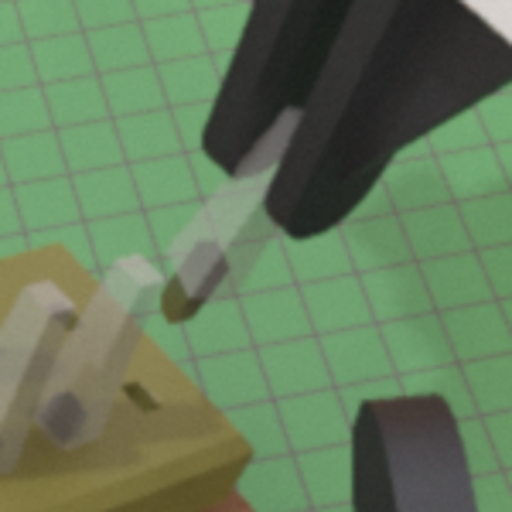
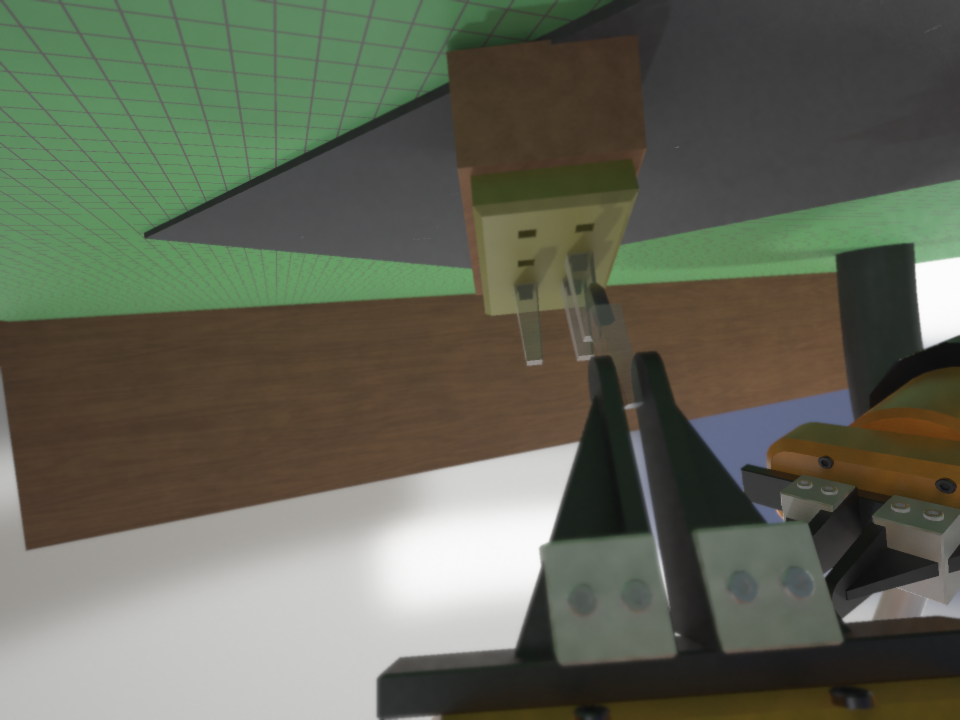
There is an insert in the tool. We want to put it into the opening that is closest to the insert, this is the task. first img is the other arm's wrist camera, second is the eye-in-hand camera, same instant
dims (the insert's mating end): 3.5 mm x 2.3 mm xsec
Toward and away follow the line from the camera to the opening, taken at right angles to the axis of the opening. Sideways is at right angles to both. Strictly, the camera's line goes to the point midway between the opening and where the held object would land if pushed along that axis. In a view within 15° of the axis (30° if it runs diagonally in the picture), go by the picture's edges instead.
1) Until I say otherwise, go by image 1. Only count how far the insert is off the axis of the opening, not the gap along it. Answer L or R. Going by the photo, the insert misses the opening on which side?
L
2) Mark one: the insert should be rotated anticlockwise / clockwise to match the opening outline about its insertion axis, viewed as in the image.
anticlockwise
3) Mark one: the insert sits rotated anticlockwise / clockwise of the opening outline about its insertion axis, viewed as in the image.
clockwise
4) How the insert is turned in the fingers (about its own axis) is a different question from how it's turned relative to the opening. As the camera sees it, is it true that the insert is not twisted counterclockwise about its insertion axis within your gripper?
Yes
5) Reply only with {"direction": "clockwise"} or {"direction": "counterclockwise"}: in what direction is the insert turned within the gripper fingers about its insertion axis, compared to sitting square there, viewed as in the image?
{"direction": "clockwise"}
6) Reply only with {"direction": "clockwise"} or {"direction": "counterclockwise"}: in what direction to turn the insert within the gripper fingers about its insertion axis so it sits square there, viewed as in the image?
{"direction": "counterclockwise"}
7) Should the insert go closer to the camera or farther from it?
Farther
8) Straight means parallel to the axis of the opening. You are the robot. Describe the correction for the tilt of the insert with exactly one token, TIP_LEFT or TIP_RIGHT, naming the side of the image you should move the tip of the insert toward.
TIP_RIGHT
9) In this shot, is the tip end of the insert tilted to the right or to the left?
It's tilted to the left.
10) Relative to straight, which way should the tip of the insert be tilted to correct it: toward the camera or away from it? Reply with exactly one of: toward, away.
toward
